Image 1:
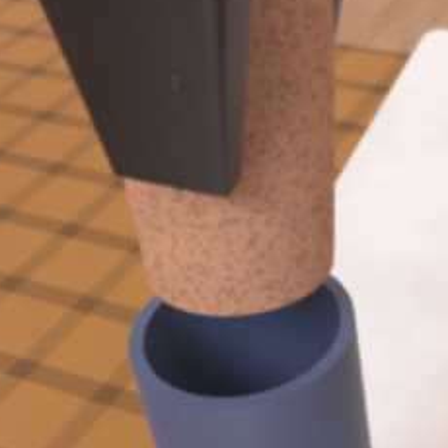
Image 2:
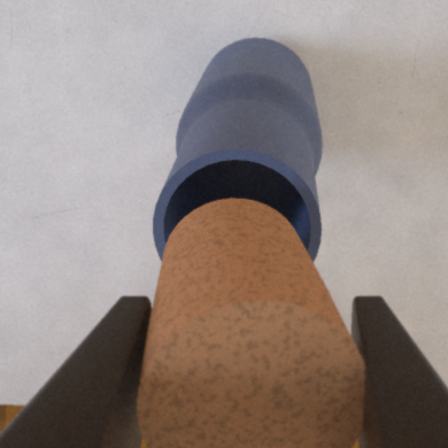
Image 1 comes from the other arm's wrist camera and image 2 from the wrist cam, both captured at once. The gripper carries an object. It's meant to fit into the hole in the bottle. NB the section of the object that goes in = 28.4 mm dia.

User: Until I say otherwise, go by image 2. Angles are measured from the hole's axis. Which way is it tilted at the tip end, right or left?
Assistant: left
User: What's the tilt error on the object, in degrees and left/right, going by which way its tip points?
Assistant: 7° left
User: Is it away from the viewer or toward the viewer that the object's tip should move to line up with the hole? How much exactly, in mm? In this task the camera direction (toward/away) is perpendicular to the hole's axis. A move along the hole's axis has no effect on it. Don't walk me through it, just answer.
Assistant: toward, 2 mm
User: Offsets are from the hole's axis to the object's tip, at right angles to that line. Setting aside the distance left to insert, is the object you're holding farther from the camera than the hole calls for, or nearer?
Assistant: Farther
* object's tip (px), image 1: (241, 262)
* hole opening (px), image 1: (242, 325)
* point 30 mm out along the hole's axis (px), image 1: (207, 153)
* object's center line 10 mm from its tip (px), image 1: (234, 199)
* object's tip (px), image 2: (233, 265)
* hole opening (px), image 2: (237, 230)
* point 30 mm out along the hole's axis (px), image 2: (227, 299)
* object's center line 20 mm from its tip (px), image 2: (241, 317)
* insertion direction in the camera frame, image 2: [0.00, -0.34, 0.94]
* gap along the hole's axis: 12 mm
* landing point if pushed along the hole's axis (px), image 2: (237, 239)
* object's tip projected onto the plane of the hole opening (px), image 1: (254, 327)
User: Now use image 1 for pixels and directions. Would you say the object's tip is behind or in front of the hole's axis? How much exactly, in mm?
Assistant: in front, 1 mm
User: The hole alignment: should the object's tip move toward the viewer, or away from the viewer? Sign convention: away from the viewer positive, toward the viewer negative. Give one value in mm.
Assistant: 1
